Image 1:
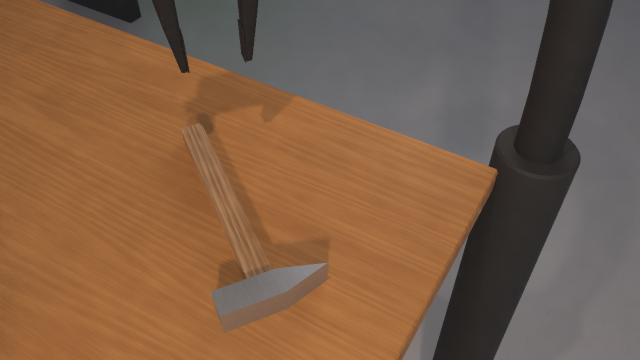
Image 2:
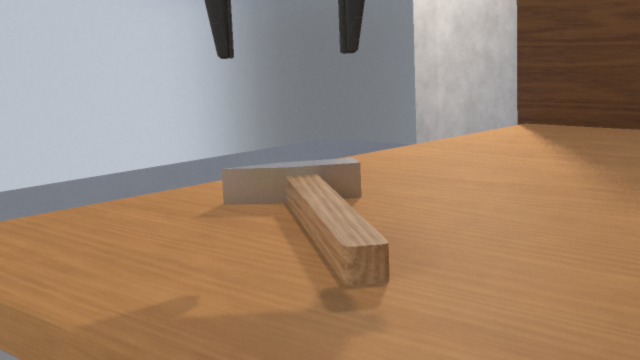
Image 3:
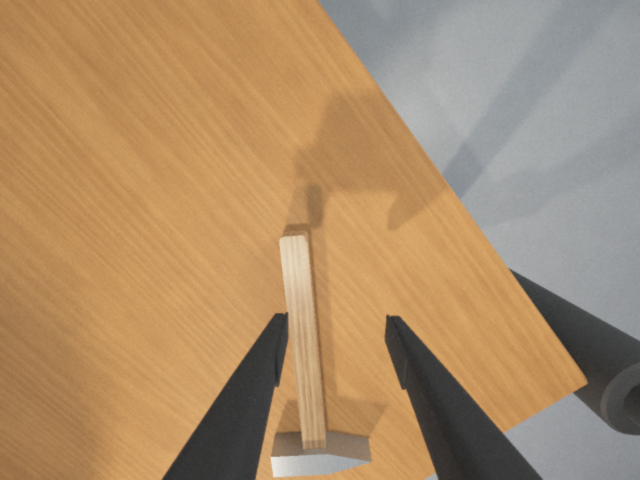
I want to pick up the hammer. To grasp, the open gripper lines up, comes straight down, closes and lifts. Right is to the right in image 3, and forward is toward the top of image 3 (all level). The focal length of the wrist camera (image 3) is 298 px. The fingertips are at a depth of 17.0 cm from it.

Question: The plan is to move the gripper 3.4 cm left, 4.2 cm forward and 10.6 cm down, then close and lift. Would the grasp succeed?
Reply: No.

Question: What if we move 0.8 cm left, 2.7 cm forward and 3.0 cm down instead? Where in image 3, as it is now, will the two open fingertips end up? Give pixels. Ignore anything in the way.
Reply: (280, 263) and (366, 265)

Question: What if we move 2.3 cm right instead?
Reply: (329, 325) and (425, 327)

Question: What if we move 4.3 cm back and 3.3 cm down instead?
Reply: (295, 355) and (372, 357)

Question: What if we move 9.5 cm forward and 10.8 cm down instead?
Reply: (299, 157) and (365, 158)
